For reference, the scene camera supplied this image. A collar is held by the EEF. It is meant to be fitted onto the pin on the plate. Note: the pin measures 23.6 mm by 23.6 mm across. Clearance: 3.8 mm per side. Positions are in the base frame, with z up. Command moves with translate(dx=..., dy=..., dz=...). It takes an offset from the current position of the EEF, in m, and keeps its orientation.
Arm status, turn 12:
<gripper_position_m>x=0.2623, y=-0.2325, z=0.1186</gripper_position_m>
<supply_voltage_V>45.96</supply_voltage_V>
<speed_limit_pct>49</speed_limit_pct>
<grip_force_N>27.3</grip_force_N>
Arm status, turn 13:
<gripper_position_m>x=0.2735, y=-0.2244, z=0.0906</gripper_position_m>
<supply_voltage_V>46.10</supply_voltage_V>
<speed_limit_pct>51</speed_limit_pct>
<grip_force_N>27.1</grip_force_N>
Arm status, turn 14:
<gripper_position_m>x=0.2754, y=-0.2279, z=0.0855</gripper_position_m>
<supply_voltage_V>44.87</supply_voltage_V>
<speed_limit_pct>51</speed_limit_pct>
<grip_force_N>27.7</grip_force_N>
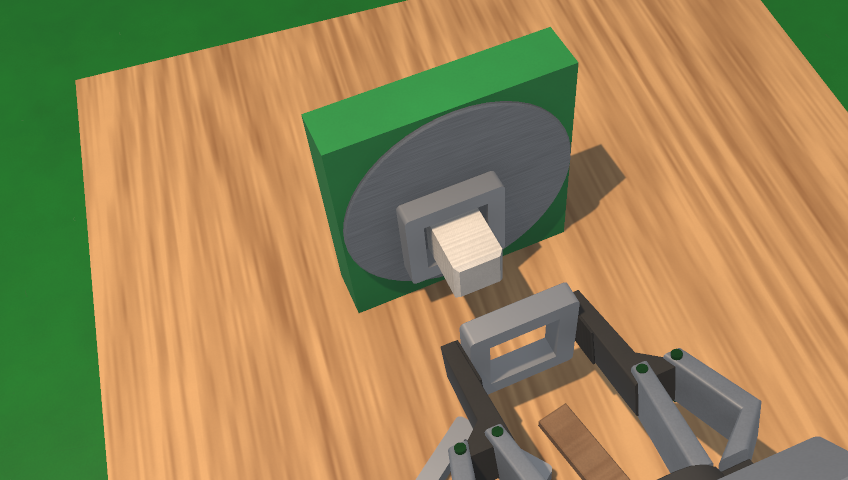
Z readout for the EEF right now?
0.0855

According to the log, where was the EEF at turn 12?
x=0.2623, y=-0.2325, z=0.1186

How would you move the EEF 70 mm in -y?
translate(dx=0.0000, dy=-0.0700, dz=0.0000)
